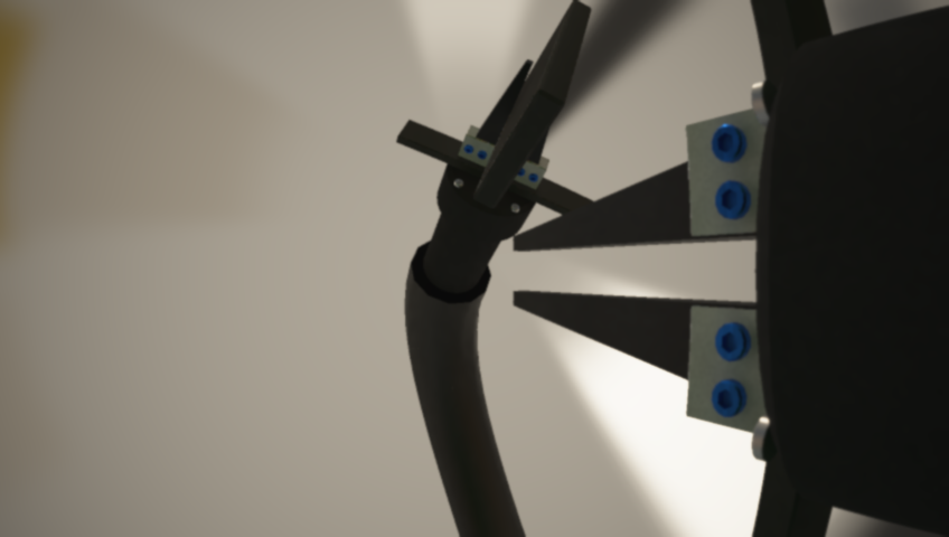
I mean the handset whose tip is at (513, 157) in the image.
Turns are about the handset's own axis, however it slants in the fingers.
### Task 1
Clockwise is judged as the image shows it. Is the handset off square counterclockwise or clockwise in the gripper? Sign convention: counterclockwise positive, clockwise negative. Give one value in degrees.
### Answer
-5.1
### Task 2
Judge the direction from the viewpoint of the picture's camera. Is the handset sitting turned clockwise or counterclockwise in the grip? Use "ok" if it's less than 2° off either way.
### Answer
clockwise
